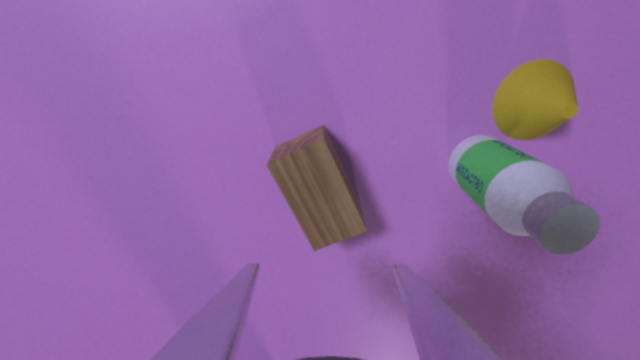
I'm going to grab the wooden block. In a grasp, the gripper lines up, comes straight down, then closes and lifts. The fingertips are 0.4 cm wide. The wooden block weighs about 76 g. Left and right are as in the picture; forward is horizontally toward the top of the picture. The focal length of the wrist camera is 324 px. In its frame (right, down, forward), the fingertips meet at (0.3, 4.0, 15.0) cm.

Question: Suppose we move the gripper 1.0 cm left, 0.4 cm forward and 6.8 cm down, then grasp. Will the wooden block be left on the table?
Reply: Yes
